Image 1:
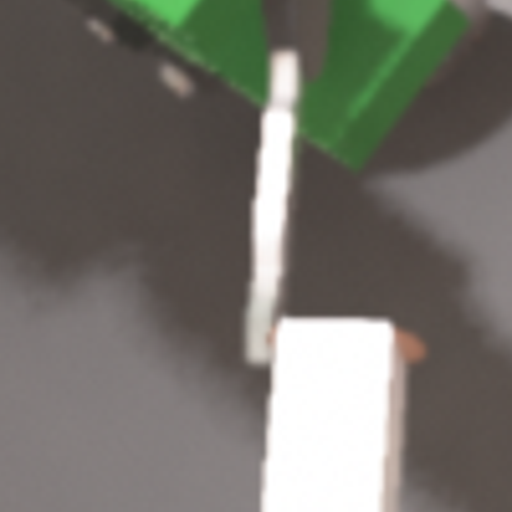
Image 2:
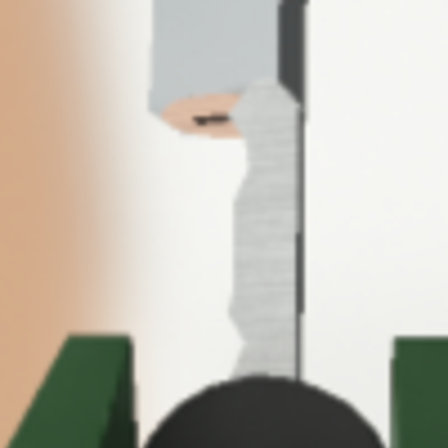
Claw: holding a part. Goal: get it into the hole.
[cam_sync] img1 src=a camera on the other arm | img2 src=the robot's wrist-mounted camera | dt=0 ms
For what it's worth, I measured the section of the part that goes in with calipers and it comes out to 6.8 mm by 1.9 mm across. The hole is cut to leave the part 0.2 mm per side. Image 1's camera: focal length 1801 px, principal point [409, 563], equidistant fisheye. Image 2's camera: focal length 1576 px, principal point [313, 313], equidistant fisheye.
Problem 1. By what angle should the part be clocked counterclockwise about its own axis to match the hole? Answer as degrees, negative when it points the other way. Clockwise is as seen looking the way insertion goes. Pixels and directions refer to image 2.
-1
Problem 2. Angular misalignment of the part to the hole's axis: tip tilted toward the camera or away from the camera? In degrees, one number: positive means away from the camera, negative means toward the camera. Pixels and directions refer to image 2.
0
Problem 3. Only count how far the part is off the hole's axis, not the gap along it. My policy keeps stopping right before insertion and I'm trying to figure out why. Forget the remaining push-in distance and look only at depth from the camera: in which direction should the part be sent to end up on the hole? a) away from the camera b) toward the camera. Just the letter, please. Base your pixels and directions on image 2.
a
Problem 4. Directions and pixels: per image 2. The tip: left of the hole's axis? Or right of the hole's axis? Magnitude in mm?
right, 3.6 mm
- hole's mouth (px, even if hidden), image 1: [346, 345]
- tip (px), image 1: [262, 363]
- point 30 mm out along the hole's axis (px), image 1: [372, 6]
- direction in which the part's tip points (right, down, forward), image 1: [-0.06, 0.99, -0.14]
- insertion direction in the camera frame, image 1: [-0.06, 0.99, -0.14]
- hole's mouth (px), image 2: [227, 117]
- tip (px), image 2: [267, 82]
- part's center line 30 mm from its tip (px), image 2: [261, 411]
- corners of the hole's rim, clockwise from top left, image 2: [189, 117], [258, 109], [266, 117], [198, 124]
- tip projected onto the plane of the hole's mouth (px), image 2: [267, 81]
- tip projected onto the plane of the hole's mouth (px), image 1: [262, 365]
